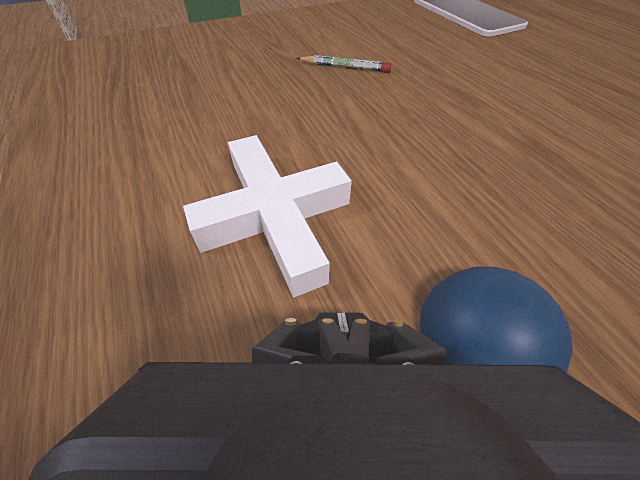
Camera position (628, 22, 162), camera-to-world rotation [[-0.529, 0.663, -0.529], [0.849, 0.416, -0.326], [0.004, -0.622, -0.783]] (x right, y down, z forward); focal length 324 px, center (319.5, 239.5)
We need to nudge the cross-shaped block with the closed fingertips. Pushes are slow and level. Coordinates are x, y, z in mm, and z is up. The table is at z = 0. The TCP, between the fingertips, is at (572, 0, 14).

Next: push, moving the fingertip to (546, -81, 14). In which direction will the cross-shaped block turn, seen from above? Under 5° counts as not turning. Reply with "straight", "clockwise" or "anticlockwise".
clockwise
